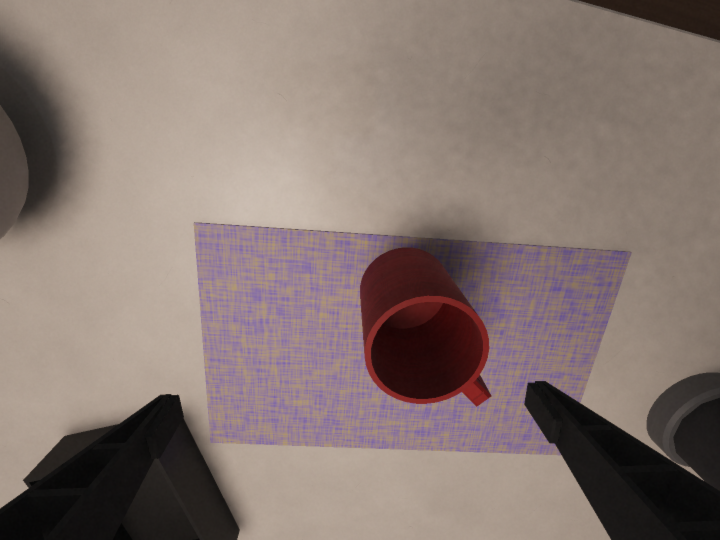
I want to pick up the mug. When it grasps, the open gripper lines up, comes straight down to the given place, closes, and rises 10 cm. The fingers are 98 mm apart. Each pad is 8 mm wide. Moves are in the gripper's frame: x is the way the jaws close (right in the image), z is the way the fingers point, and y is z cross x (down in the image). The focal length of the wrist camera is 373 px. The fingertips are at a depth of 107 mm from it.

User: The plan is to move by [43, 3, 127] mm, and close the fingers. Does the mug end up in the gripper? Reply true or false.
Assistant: false
